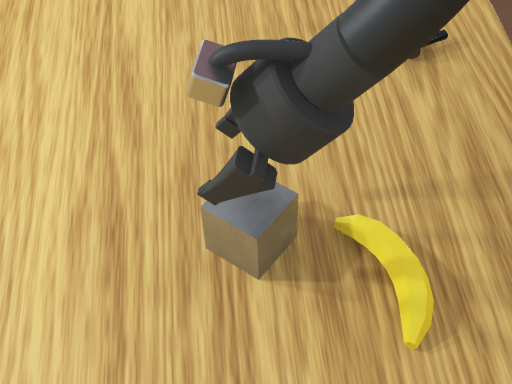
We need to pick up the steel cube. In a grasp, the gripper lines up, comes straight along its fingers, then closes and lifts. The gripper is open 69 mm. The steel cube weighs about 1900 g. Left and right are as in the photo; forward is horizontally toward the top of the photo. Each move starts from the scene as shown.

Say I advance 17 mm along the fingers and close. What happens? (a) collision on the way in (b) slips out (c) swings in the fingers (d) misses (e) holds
d

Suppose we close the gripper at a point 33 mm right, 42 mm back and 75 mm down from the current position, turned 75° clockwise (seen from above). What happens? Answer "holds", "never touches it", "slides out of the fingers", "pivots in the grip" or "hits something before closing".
slides out of the fingers
